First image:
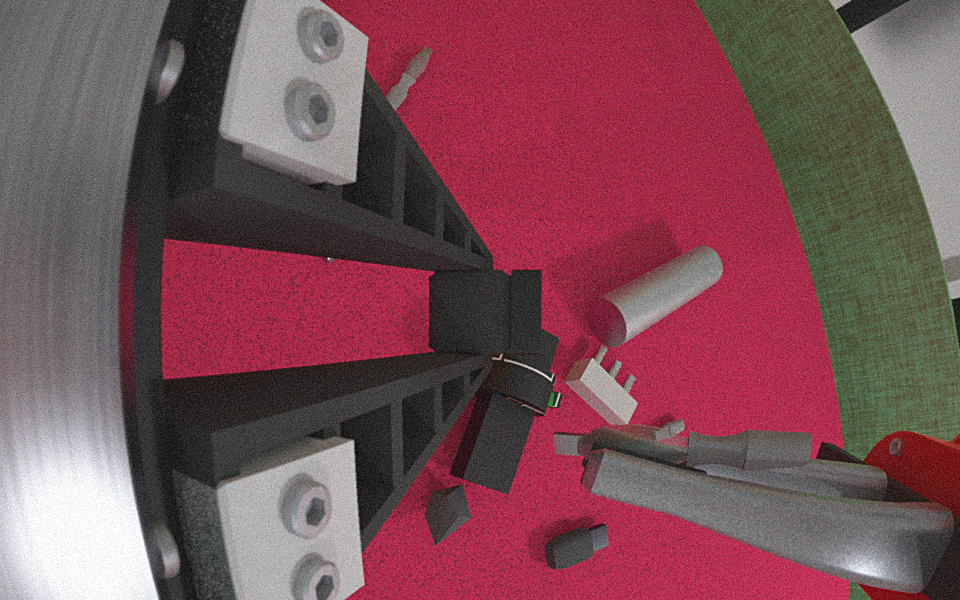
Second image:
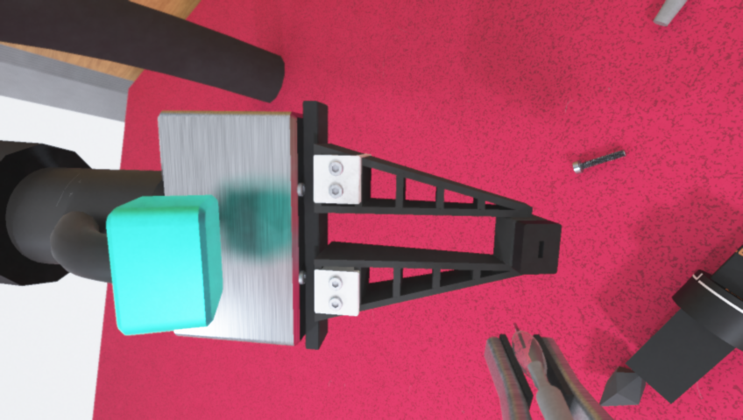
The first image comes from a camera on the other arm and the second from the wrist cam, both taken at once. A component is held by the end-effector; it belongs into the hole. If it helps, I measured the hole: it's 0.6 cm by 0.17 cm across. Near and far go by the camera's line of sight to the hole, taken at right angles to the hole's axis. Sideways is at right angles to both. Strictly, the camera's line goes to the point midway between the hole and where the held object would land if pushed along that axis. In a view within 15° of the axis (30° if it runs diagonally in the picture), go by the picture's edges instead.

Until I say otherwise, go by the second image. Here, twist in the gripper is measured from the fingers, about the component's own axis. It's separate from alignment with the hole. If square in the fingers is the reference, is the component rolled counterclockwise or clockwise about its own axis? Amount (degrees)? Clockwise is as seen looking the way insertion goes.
counterclockwise, 23°

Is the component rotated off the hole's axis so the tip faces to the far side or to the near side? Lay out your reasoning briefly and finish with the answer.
Tip at (516, 329)
30 mm back along its center line: (541, 380)
If it were straight, that would be at (571, 382)
The difference has a component of 21.2 px to the near side
At about 3.24 px/mm, that's 21.2 / 3.24 = 6.5 mm
Its rear end leans asin(6.5 / 30) = 13° that way, so its tip points to the far side
Answer: far side

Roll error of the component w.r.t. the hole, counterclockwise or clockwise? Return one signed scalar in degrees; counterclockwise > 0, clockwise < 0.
23

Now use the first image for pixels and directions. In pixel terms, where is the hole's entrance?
(541, 312)

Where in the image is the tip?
(554, 442)

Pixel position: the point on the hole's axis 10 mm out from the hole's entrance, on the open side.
(587, 312)

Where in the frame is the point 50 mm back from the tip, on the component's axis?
(797, 449)

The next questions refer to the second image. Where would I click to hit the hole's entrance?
(541, 249)

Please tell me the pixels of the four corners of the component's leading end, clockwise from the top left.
(512, 322), (515, 321), (520, 335), (517, 336)

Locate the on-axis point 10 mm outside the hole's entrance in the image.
(558, 258)

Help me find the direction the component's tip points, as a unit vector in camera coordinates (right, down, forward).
[0.14, -0.16, 0.98]

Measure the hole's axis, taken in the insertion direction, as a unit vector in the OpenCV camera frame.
[-0.12, -0.17, 0.98]

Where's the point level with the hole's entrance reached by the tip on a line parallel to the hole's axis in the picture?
(512, 324)

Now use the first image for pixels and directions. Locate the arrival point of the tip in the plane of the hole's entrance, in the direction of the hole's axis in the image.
(538, 442)
